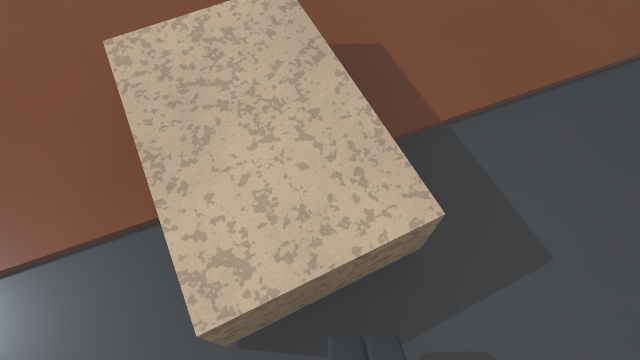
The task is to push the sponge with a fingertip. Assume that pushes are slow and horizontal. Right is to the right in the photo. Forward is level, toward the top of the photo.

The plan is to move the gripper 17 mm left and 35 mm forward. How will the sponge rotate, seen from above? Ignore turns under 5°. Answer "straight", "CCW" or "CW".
straight

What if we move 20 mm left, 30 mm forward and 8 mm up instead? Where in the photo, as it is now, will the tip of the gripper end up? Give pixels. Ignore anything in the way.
[285, 224]
